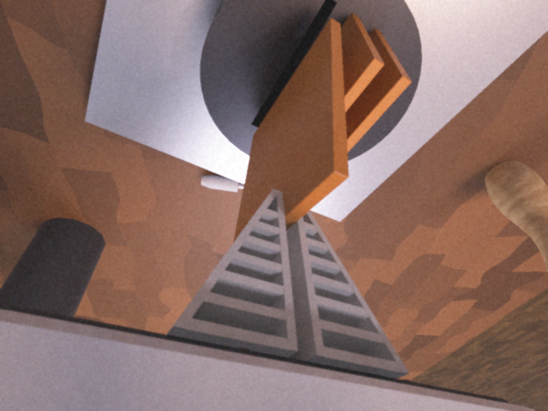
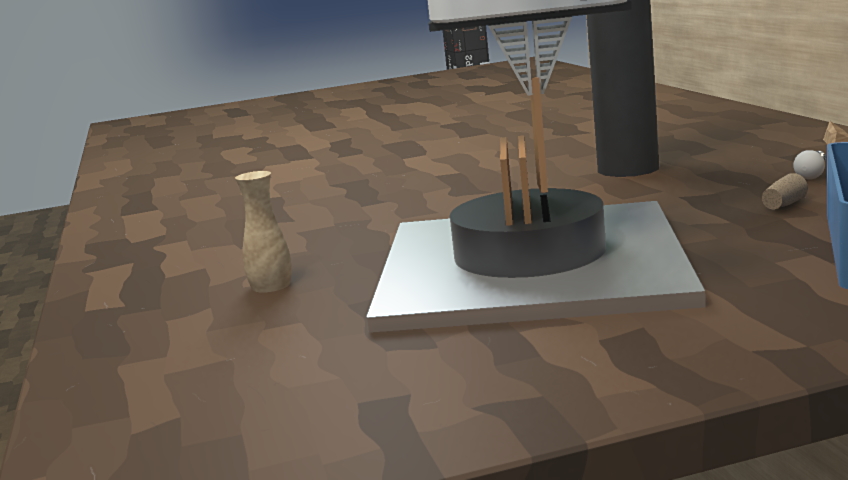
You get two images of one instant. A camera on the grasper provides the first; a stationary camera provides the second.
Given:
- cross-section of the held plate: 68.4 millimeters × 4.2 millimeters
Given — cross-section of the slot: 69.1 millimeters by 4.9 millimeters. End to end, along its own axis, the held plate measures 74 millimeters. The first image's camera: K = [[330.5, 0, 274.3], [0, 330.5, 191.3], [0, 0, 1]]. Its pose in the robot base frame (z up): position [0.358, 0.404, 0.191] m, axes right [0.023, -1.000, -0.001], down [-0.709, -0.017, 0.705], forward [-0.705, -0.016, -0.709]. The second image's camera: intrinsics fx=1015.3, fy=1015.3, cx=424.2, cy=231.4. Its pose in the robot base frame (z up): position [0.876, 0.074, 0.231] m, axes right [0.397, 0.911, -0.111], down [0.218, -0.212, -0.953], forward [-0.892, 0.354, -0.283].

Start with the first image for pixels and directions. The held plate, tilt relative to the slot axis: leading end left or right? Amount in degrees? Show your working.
Leading end at x=289, y=88
50 mm back along its center line: x=280, y=175
If it were straight, that would be at x=294, y=160
The difference has a component of 15.0 px left
At about 2.92 px/mm, that's 15.0 / 2.92 = 5.1 mm
Its rear end leans asin(5.1 / 50) = 6° that way, so its leading end points right
Answer: 6° right

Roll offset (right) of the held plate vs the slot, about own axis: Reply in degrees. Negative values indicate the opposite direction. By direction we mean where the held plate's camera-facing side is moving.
-1

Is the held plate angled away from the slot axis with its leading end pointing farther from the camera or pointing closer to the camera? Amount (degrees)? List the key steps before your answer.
Leading end at x=289, y=88
50 mm back along its center line: x=280, y=175
If it were straight, that would be at x=294, y=160
The difference has a component of 15.1 px farther from the camera
At about 2.21 px/mm, that's 15.1 / 2.21 = 6.8 mm
Its rear end leans asin(6.8 / 50) = 8° that way, so its leading end points closer to the camera
Answer: 8° closer
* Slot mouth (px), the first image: x=288, y=71
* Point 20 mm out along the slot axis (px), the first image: x=289, y=92
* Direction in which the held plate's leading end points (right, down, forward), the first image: [0.09, -0.80, 0.60]
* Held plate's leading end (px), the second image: x=542, y=188
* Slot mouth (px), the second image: x=545, y=207
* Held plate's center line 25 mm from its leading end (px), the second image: x=539, y=151
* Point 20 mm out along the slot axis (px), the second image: x=542, y=179
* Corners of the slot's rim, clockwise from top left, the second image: x=540, y=195, x=546, y=194, x=550, y=221, x=543, y=222
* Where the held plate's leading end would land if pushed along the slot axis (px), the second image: x=543, y=207
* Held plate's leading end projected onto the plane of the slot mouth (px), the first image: x=288, y=74

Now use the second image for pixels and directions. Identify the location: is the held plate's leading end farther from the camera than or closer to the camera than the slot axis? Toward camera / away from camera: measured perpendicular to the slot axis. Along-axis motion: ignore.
Farther

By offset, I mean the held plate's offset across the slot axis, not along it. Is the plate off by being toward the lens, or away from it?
Away from the lens, 1.2 mm.
